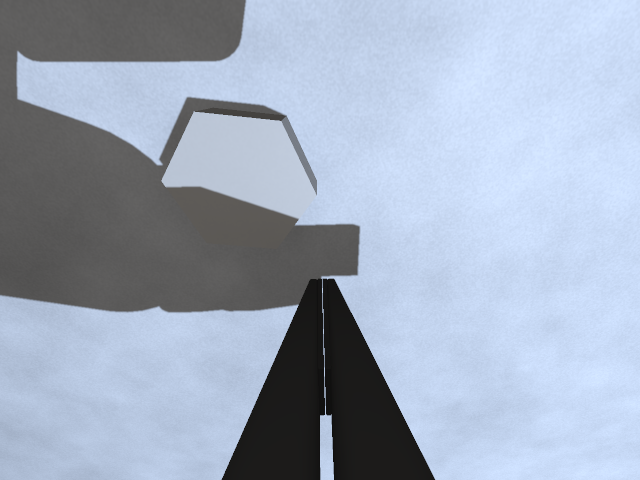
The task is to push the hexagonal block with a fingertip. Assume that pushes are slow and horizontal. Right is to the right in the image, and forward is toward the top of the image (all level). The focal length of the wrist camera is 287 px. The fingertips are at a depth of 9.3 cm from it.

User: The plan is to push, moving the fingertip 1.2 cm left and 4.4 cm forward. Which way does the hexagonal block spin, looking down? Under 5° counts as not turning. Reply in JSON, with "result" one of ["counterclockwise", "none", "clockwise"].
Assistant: {"result": "counterclockwise"}

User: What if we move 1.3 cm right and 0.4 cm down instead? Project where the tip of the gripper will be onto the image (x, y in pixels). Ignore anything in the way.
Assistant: (362, 291)

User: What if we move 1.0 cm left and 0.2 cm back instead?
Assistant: (292, 305)
